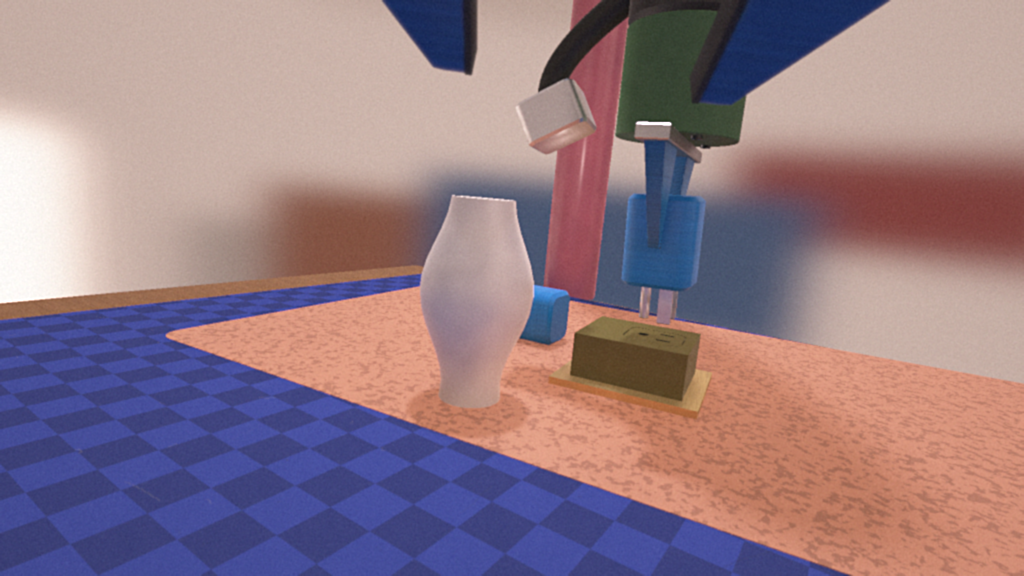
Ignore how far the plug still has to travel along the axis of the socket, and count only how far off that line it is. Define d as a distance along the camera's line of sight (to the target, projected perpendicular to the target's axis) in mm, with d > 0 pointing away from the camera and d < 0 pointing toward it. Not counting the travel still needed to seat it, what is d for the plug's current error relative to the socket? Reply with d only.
-5.0

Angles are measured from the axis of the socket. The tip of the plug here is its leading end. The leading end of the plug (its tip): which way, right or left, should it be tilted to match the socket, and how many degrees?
Left, 1.9°

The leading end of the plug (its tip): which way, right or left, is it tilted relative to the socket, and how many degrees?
Right, 1.9°

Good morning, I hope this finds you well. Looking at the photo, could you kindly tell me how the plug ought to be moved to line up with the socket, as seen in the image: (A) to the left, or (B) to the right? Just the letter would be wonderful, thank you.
B

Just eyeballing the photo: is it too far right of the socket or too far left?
It's too far left.
